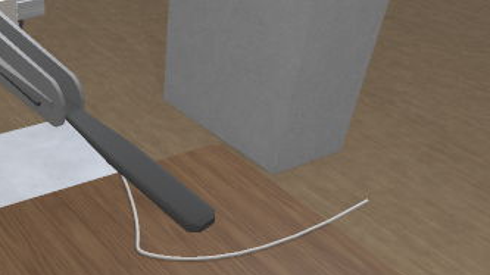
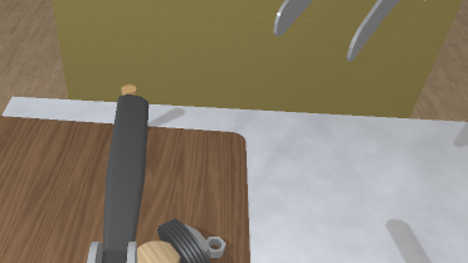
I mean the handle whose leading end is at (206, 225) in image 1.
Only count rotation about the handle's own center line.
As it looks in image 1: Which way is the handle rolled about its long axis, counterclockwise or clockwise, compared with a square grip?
Counterclockwise
